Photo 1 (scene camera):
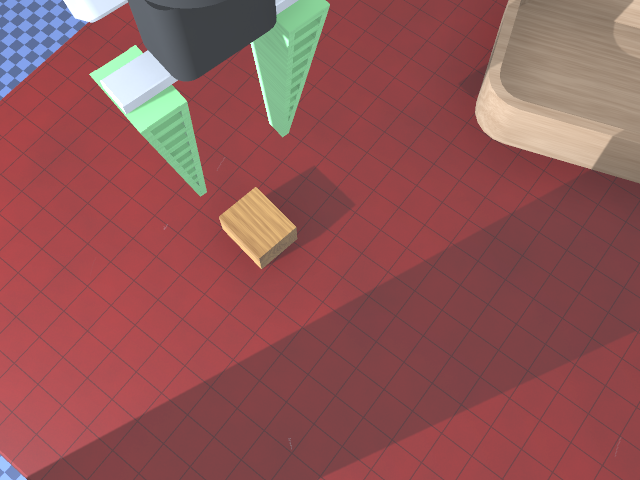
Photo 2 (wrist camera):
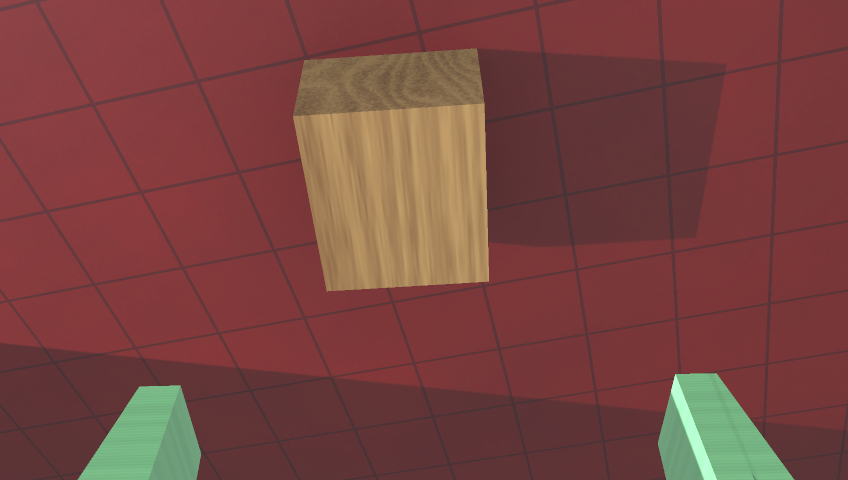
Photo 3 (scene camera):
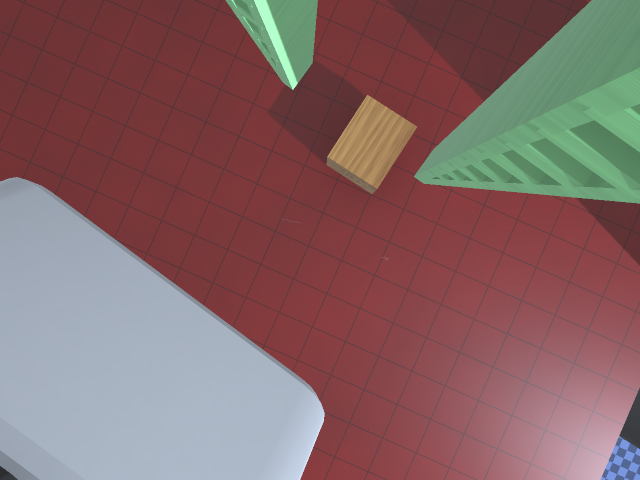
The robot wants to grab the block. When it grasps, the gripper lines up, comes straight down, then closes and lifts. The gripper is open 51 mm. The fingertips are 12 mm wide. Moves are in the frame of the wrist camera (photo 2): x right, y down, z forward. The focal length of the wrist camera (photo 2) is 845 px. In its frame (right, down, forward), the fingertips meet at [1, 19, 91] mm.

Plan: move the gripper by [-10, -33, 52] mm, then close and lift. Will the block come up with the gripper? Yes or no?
Yes

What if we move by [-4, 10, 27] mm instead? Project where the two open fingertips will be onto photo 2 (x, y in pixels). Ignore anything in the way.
[216, 450] and [582, 442]

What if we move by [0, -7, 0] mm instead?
[191, 357] and [666, 346]

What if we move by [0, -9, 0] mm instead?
[190, 332] and [665, 321]

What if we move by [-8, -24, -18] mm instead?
[34, 184] and [628, 171]

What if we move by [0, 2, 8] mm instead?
[210, 421] and [646, 411]

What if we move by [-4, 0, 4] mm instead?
[166, 413] and [621, 403]

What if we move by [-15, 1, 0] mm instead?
[55, 434] and [530, 423]
